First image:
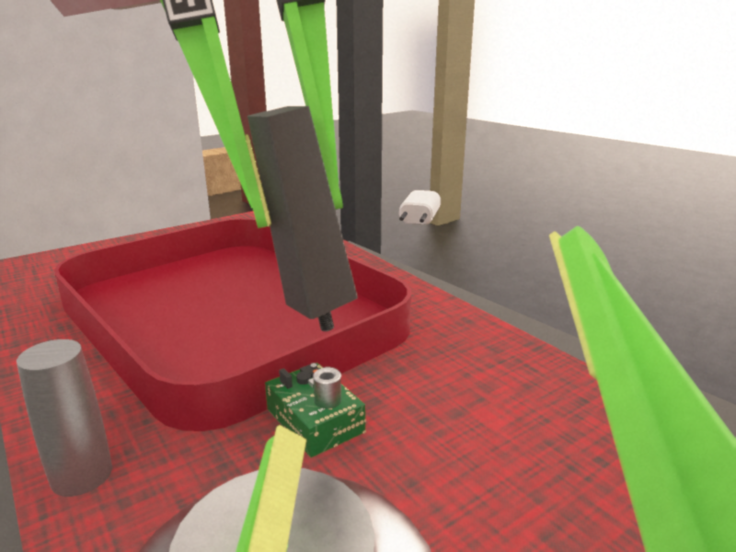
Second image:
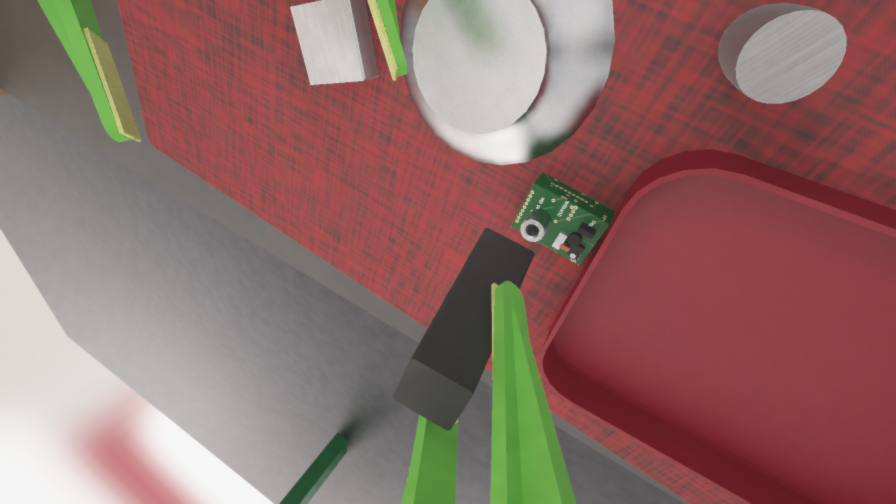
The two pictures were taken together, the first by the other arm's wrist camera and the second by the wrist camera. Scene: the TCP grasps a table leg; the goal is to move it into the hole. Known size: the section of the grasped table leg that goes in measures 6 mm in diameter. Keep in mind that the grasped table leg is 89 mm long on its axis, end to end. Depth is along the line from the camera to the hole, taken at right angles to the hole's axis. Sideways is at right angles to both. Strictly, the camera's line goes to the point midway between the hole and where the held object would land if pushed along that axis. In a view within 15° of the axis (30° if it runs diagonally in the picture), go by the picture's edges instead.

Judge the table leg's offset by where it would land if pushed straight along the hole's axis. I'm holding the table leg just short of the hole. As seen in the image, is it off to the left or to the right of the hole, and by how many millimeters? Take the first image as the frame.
To the right, 0.9 mm
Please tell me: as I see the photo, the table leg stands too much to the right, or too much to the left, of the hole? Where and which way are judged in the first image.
Too much to the right
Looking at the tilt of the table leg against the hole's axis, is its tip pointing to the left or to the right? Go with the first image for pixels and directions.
Right
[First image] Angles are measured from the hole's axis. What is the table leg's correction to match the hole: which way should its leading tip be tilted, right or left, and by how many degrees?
Left, 10 degrees
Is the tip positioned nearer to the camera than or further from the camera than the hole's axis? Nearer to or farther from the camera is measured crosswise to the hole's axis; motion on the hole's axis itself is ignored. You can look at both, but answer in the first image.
Nearer
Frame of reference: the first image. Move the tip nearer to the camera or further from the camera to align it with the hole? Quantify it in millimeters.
Further, 5.6 mm
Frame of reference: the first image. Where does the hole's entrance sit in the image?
[326, 374]
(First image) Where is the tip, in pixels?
[327, 328]
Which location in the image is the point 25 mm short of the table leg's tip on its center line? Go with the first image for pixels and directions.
[315, 274]
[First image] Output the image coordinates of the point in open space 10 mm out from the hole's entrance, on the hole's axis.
[326, 355]
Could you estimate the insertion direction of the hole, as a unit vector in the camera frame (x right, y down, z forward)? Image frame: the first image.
[0.00, 0.92, 0.40]
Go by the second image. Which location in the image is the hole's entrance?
[531, 231]
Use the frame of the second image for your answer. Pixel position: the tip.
[505, 248]
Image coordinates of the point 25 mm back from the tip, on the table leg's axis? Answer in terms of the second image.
[491, 274]
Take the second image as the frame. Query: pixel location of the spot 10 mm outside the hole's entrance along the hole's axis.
[525, 240]
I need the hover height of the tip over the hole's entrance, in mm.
26.7 mm
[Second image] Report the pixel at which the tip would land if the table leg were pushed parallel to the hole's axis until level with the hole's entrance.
[524, 222]
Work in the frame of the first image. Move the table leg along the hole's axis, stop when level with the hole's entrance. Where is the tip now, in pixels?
[329, 381]
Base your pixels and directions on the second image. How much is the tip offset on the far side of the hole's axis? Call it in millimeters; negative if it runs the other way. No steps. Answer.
-1.6
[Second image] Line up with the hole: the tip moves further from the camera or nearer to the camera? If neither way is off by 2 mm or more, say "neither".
neither
